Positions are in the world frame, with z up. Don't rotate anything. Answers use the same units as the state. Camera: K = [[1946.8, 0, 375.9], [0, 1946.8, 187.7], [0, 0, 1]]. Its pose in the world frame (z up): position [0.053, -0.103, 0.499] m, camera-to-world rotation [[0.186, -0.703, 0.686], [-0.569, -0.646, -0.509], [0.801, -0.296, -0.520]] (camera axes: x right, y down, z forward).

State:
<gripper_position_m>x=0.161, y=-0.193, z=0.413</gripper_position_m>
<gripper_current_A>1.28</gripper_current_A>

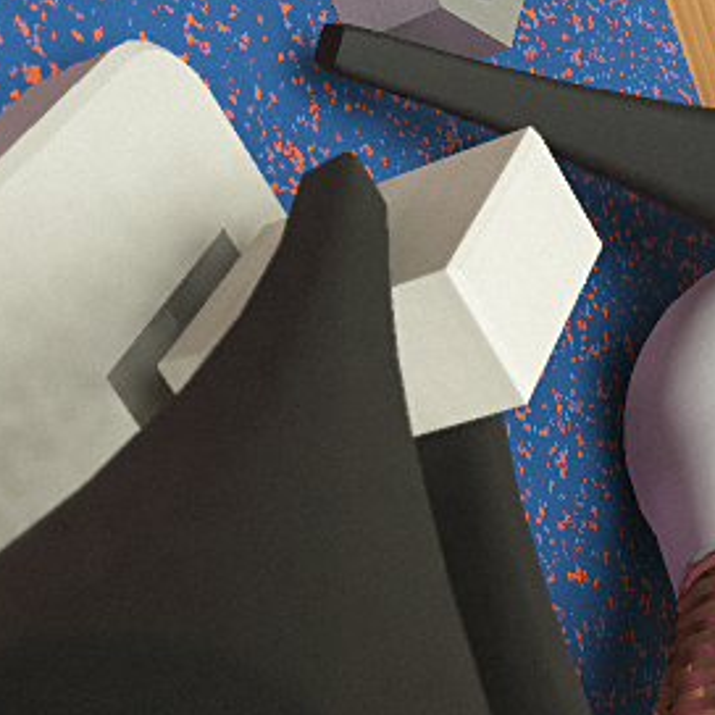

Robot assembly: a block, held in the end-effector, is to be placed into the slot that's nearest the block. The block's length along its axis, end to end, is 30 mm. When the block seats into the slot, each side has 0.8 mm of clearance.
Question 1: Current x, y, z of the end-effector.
x=0.161, y=-0.193, z=0.413
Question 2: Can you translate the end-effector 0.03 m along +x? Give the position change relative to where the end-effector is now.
x=0.030, y=0.000, z=0.000
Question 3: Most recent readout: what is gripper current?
1.28 A
